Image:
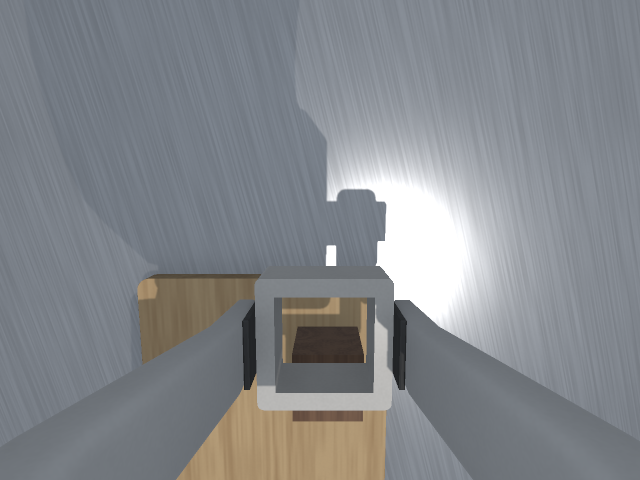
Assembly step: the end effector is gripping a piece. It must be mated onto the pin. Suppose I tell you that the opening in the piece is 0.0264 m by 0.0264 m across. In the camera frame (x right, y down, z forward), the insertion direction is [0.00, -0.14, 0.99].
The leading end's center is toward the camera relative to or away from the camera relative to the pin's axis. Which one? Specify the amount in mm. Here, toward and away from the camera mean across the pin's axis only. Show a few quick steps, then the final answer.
Leading end at [324, 322], pin at [327, 388]
Gap along the axis ≈ 0.5 mm
Pushed straight on, it lands at [324, 322]
Its miss has a component of 66.3 px toward the camera
Scale that way ≈ 2.99 px/mm
Offset = 66.3 / 2.99 = 22.2 mm
=> 22.2 mm toward
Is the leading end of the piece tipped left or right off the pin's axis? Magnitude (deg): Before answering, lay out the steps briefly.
Leading end at [324, 322]
10 mm back along its center line: [324, 334]
If it were straight, that would be at [324, 334]
The difference has a component of 0.1 px right
At about 3.48 px/mm, that's 0.1 / 3.48 = 0.0 mm
Its tail end leans asin(0.0 / 10) = 0° that way
=> 0 degrees
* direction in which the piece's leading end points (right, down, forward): [0.00, -0.13, 0.99]
